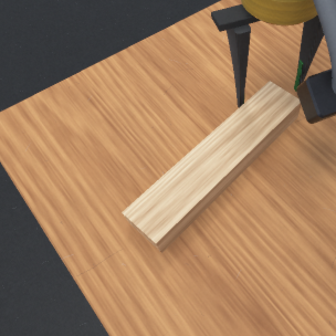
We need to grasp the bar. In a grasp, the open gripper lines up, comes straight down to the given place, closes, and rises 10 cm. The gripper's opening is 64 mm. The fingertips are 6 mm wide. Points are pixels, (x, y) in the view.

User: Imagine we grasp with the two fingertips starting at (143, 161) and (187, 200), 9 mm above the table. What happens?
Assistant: A finger hits the bar on the way in.
